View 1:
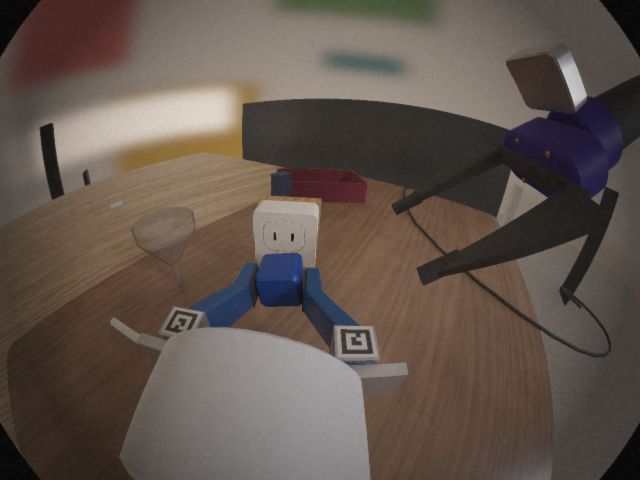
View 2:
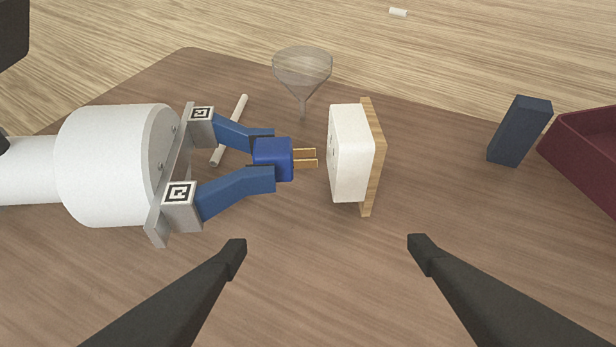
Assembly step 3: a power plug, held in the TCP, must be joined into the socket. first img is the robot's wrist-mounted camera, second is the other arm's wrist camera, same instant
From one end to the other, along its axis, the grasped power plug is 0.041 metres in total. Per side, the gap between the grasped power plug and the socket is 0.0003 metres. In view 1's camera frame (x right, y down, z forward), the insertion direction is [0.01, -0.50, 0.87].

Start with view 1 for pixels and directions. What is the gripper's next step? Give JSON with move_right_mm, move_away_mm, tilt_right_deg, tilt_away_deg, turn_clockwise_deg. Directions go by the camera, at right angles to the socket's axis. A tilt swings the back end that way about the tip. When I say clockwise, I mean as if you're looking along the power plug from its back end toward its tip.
{"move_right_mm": -5.4, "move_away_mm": -5.5, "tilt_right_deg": 0, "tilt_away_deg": 0, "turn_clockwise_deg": 8}

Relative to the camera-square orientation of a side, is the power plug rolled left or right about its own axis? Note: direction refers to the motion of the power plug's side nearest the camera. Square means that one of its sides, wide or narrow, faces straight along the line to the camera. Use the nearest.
left
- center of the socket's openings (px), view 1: (283, 237)
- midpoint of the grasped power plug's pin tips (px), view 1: (287, 253)
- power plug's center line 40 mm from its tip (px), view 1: (278, 293)
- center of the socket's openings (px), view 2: (332, 145)
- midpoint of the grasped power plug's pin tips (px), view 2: (316, 157)
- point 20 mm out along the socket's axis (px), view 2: (302, 146)
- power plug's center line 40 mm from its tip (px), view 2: (256, 160)
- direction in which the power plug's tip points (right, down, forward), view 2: [1.00, -0.05, 0.05]
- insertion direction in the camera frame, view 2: [1.00, -0.05, 0.05]
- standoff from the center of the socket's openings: 10.7 mm
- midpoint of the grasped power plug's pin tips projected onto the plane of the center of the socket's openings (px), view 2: (332, 156)
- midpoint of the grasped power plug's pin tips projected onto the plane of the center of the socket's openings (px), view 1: (289, 245)
